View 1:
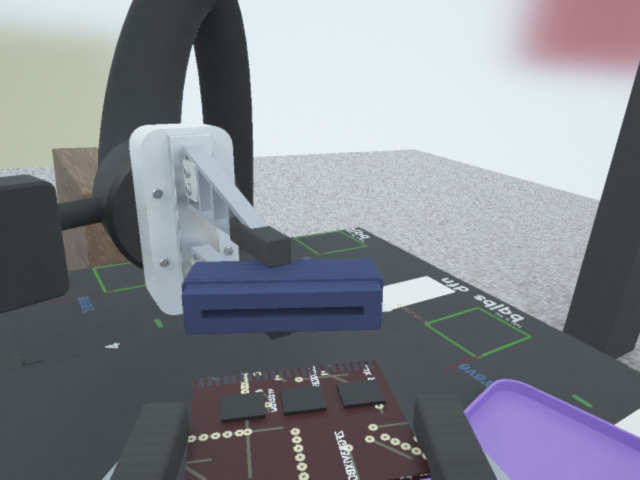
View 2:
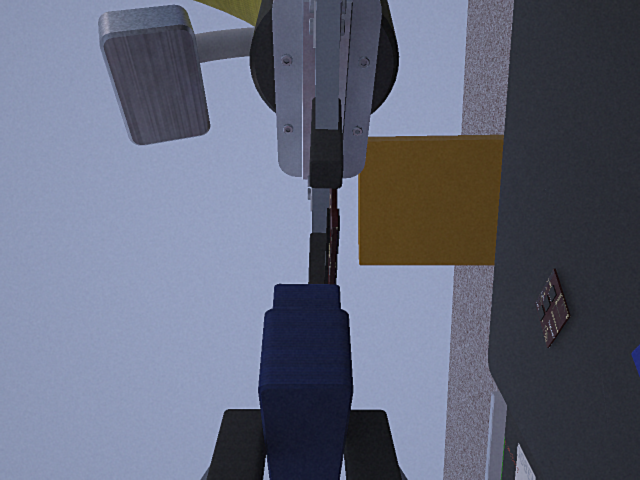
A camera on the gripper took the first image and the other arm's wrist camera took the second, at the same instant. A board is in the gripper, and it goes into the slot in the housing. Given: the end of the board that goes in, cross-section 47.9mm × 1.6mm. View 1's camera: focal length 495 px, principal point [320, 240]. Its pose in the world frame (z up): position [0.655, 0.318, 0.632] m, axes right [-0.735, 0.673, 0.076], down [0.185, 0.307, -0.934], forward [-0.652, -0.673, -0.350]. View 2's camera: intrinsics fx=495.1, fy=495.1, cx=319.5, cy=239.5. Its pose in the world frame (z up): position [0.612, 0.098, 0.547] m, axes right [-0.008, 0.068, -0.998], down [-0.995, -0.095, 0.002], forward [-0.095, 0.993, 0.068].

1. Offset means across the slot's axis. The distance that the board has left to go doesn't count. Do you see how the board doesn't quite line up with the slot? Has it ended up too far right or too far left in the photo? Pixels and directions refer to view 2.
It's ended up too far right.

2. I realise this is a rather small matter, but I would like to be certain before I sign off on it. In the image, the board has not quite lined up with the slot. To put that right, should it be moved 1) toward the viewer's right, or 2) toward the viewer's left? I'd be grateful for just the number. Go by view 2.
2

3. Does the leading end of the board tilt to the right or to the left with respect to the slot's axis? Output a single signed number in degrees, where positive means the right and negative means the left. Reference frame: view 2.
-1

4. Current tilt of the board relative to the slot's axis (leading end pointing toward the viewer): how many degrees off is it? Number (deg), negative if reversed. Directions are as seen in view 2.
8

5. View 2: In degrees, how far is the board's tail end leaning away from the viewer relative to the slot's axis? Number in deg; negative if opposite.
8

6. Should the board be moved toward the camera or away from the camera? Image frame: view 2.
toward the camera

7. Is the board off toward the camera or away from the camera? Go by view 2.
away from the camera
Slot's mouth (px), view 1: [283, 312]
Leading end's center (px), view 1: [287, 371]
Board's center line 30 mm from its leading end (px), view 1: [304, 453]
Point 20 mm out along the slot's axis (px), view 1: [281, 346]
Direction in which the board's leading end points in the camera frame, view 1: [-0.18, -0.32, 0.93]
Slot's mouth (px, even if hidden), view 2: [306, 359]
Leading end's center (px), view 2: [331, 296]
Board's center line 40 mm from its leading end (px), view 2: [330, 214]
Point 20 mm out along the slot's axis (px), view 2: [307, 295]
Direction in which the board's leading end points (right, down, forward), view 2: [-0.01, 0.61, -0.79]
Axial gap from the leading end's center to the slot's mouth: 21.3 mm
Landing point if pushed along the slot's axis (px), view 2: [333, 363]
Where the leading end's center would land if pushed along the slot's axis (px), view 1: [289, 332]
